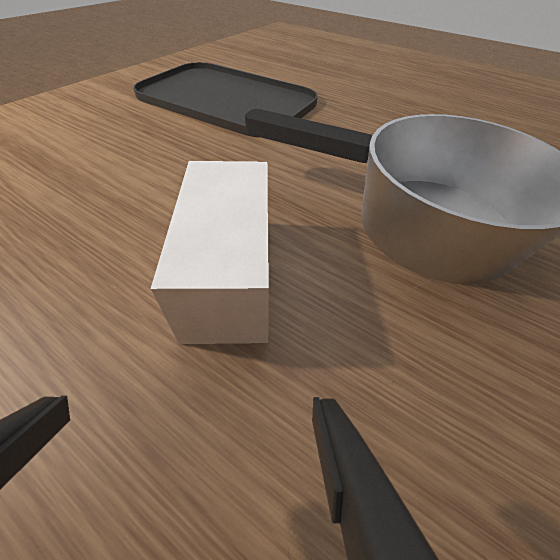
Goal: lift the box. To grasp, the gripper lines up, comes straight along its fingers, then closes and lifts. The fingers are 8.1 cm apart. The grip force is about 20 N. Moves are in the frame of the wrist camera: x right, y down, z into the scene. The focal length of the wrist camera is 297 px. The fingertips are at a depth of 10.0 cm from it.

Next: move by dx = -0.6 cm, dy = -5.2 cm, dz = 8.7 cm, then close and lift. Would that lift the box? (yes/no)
yes

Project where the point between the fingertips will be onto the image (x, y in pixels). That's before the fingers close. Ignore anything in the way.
(223, 266)

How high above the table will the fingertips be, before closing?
3.3 cm

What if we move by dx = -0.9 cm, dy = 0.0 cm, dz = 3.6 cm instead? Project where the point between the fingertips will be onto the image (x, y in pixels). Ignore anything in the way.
(195, 374)

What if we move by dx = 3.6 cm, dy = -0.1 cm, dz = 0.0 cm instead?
(298, 404)
